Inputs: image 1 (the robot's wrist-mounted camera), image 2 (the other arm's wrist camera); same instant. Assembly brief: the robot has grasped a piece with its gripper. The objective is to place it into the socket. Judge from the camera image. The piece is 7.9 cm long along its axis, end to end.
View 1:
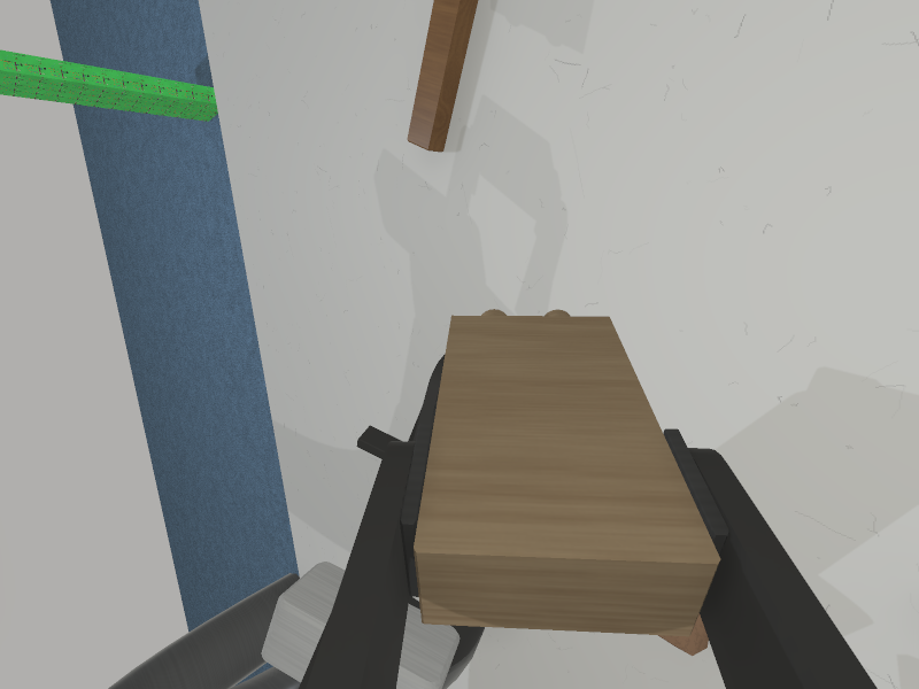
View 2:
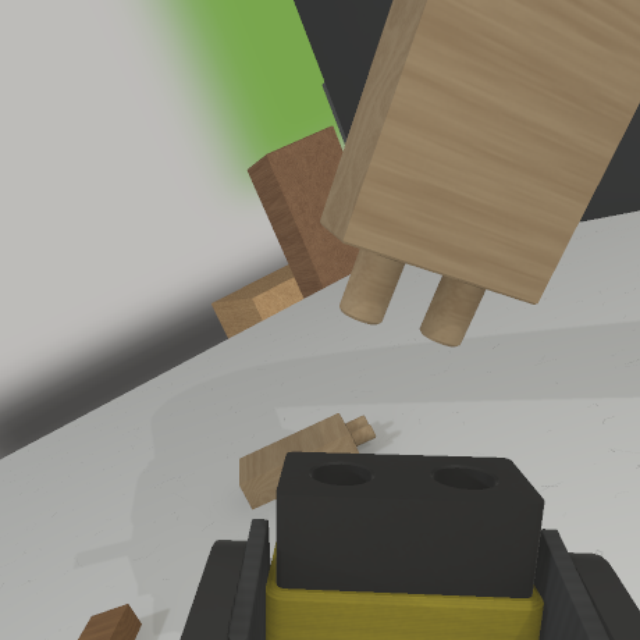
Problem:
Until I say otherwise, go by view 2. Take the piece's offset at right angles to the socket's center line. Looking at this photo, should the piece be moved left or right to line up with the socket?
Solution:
It should be moved right.

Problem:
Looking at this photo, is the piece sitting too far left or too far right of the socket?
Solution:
It's sitting too far left.

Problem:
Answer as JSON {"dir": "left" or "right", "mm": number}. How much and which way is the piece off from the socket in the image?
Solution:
{"dir": "left", "mm": 1.7}

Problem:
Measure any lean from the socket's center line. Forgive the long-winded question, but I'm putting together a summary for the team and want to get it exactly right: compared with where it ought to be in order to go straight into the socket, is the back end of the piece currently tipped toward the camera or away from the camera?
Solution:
Toward

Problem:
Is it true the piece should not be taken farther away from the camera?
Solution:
Yes

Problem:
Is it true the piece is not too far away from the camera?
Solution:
No

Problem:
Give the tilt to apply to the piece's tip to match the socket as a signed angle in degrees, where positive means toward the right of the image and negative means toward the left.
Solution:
+19°
